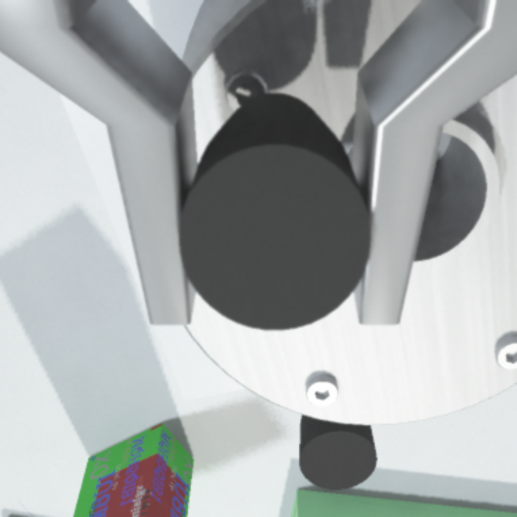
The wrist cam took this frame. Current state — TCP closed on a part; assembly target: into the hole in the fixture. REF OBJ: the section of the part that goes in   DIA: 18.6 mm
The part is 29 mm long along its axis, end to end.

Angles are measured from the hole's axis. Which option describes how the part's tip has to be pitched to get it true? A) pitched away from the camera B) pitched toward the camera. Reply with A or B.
B
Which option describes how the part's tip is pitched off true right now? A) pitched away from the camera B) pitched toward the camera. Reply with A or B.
A
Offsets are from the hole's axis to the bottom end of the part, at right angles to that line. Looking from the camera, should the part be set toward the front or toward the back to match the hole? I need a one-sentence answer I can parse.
It should be set toward the back.
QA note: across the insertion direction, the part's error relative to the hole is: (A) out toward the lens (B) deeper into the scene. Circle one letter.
A
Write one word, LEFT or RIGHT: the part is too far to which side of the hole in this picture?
LEFT
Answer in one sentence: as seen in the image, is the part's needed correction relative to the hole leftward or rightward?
Its needed correction is rightward.
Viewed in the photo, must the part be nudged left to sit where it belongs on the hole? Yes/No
No
